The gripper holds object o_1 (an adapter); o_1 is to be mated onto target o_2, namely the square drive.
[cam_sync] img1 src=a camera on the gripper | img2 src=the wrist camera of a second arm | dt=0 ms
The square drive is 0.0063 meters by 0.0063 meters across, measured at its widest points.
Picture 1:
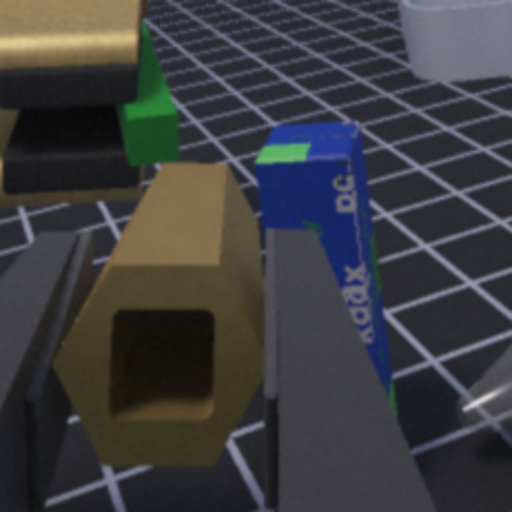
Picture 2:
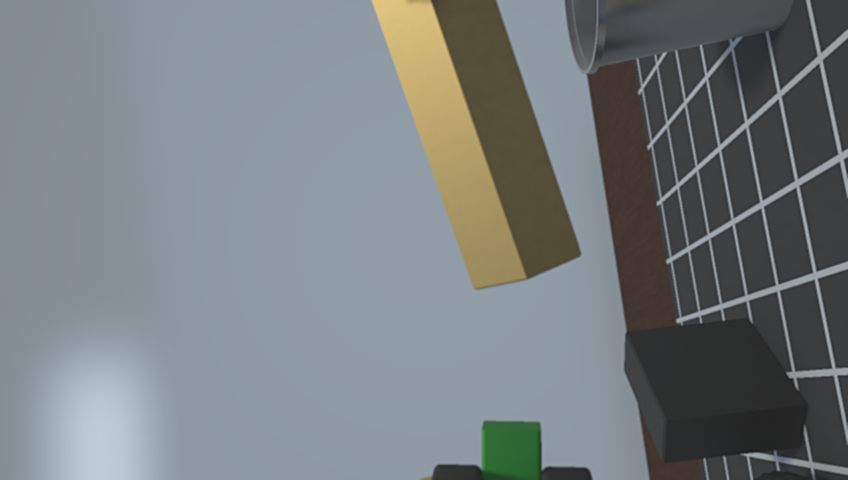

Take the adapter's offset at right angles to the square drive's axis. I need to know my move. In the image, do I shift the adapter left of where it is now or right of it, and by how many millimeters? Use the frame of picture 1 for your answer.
Left of it, 1.7 mm

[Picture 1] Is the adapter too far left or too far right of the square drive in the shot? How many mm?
Right, 1.7 mm

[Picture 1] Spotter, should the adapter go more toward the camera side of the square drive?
Yes

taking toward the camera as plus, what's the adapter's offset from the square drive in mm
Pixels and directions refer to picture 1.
-2.5 mm

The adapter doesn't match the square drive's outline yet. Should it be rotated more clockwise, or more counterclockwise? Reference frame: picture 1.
It should be rotated more counterclockwise.

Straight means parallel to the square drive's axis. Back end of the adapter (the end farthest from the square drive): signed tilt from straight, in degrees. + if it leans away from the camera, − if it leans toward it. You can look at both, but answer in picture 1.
-21°

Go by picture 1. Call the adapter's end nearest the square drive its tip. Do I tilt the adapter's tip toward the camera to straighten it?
Yes.

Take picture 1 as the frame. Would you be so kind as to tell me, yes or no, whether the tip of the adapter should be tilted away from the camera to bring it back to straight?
No

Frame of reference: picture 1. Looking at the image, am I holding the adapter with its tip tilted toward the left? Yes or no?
No

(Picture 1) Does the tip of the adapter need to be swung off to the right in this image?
No.
